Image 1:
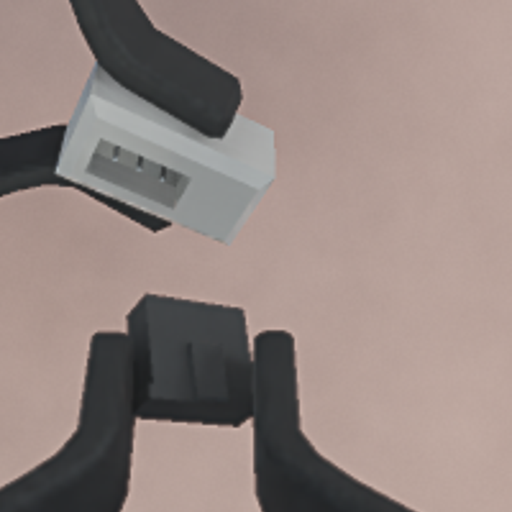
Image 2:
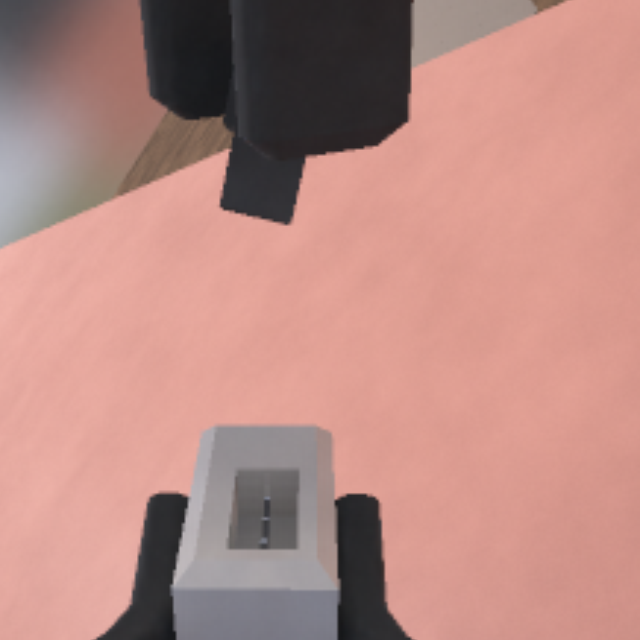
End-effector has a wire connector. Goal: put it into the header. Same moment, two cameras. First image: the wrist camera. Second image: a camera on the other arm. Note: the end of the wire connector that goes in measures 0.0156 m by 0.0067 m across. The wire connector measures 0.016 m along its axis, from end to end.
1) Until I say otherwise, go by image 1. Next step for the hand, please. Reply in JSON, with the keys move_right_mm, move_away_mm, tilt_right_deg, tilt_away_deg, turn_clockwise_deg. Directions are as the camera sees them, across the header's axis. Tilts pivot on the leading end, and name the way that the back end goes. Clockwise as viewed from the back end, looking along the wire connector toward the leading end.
{"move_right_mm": -9.1, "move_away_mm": -2.5, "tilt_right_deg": -10, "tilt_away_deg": -17, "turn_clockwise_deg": 0}
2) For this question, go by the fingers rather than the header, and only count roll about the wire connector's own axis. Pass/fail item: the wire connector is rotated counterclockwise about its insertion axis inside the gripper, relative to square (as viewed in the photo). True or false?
False
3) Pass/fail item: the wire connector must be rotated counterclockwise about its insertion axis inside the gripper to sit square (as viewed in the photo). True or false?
True
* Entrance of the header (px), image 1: (138, 175)
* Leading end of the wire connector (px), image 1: (185, 311)
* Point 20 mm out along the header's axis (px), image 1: (127, 255)
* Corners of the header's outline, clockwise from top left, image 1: (100, 137), (192, 178), (173, 209), (84, 171)
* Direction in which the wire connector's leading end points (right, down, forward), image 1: [-0.11, -0.91, 0.39]
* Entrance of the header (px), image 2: (265, 506)
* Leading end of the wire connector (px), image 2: (256, 216)
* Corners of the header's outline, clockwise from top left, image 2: (236, 468), (299, 469), (297, 549), (226, 549)
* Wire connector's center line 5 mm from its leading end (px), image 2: (267, 163)
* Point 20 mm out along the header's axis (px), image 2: (262, 328)
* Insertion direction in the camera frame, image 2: [0.00, 0.83, 0.56]
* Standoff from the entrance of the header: 27.8 mm
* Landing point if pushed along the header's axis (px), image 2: (261, 462)
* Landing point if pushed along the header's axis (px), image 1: (192, 194)
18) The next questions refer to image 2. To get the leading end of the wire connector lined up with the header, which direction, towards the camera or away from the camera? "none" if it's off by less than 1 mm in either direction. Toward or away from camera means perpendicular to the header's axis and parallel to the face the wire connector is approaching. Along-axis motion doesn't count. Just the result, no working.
Towards
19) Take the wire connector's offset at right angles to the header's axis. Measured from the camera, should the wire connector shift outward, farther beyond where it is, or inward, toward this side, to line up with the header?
Inward
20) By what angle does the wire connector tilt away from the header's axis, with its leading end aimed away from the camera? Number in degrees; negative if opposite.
-15
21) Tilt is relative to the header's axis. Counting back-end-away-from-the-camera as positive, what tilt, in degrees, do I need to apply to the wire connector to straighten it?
-15 degrees
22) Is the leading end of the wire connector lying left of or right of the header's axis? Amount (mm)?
Left, 0.3 mm
